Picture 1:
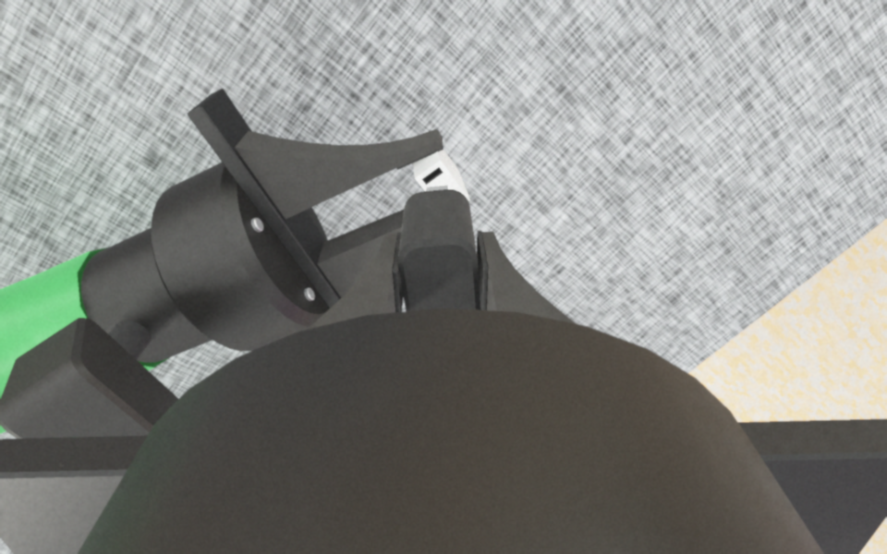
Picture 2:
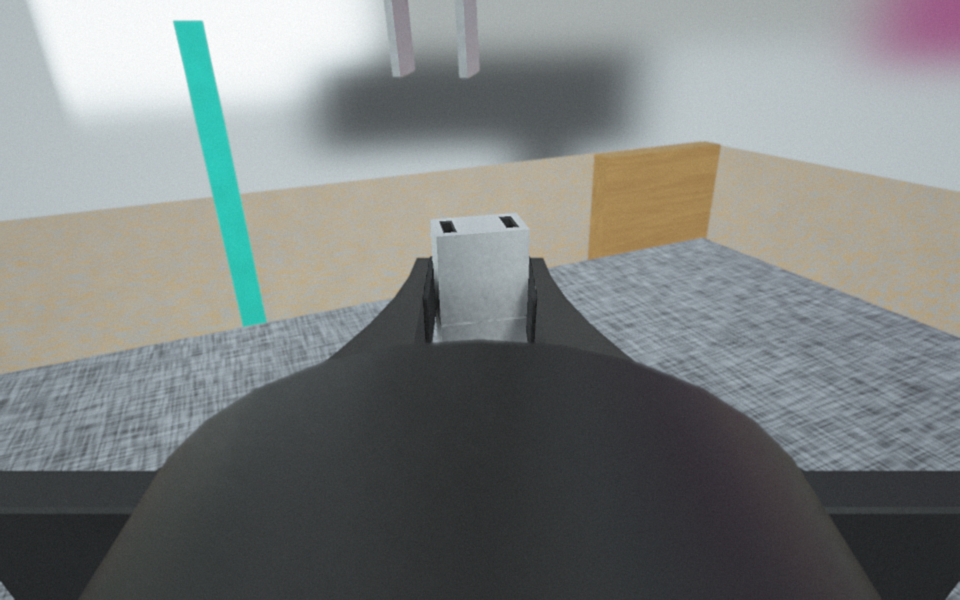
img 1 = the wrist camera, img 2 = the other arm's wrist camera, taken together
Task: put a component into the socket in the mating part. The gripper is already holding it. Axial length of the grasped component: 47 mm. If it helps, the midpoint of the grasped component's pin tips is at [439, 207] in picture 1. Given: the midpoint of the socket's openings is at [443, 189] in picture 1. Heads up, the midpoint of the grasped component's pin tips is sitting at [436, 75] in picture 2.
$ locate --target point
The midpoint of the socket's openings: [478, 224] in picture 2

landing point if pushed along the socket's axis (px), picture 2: [443, 227]
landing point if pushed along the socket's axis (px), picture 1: [430, 174]
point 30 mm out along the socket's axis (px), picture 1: [454, 226]
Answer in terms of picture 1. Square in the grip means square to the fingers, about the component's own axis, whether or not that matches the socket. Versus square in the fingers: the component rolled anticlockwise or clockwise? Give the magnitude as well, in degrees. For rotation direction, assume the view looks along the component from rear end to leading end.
anticlockwise, 4.4°
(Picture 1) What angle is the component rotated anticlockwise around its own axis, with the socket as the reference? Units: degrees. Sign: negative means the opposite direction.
-29.9
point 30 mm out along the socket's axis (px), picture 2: [475, 65]
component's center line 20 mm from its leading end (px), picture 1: [440, 239]
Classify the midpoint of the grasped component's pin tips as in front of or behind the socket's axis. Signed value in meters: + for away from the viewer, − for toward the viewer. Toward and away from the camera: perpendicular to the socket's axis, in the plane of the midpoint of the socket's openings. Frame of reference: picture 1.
-0.007
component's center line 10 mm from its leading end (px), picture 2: [431, 13]
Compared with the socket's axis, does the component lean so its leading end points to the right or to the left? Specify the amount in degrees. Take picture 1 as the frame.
right, 5.4°
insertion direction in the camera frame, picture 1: [-0.11, -0.52, 0.85]
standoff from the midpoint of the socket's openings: 0.028 m
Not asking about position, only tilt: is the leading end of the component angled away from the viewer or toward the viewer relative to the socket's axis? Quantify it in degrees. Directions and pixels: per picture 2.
away, 5.0°
